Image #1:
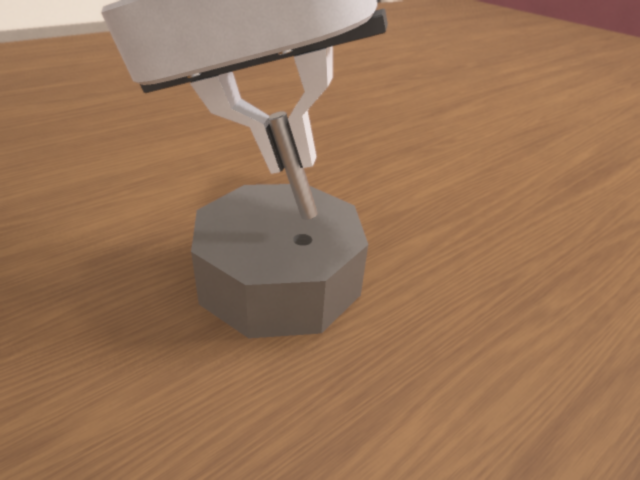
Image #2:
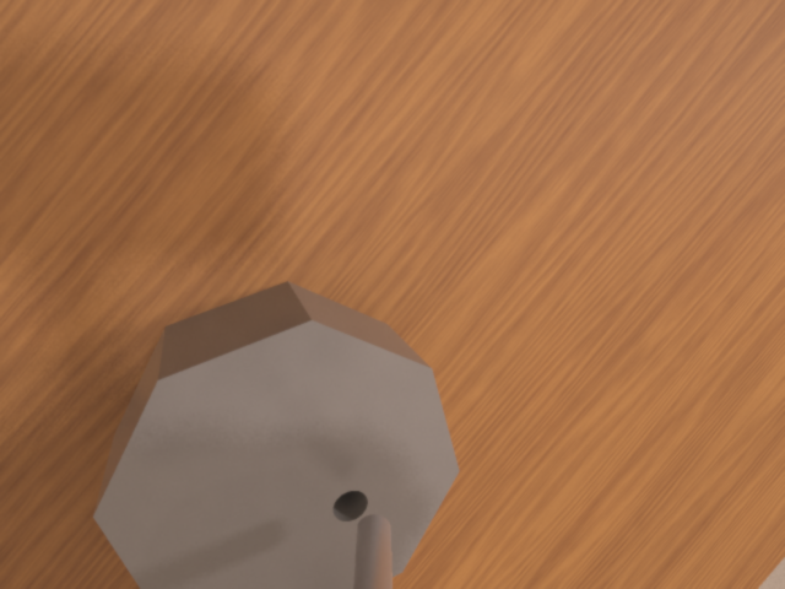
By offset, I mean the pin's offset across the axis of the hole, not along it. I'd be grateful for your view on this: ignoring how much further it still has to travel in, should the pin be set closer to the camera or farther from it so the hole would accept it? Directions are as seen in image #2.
farther
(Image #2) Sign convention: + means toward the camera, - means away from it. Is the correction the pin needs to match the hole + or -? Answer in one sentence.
The correction is -.
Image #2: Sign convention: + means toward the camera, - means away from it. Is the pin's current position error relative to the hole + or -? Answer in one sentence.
The error is +.
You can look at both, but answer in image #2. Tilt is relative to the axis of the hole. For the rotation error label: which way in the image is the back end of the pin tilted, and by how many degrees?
Left, 17°
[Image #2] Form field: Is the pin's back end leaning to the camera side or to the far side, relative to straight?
The back end leans 8° to the camera side.
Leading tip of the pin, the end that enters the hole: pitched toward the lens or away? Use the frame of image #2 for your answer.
Away
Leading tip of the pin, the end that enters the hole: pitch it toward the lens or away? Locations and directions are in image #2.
Toward the lens
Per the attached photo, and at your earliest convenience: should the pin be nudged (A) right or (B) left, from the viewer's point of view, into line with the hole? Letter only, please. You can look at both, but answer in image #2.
B
